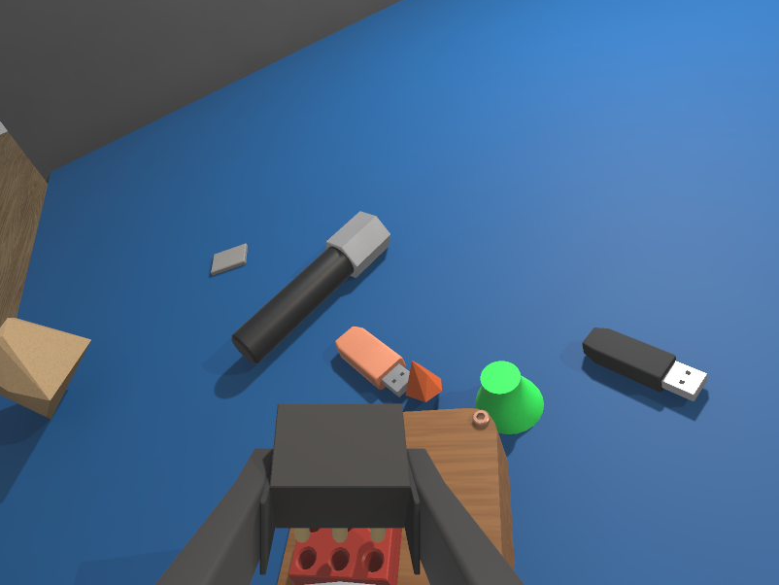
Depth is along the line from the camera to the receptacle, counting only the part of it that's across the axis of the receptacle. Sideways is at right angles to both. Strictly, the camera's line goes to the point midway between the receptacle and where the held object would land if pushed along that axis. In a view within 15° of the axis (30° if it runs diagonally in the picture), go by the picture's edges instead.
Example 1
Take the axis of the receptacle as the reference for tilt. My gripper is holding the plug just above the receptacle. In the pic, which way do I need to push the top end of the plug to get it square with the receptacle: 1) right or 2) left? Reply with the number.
2
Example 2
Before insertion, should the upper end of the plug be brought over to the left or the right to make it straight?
left
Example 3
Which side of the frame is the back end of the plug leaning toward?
Right
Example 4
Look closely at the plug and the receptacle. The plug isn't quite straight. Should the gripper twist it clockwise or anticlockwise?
clockwise
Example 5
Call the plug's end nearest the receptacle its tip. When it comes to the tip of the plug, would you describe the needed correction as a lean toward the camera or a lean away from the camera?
Toward
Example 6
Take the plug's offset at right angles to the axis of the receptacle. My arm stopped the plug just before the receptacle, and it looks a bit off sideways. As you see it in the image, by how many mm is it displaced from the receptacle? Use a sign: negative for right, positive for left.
-4 mm
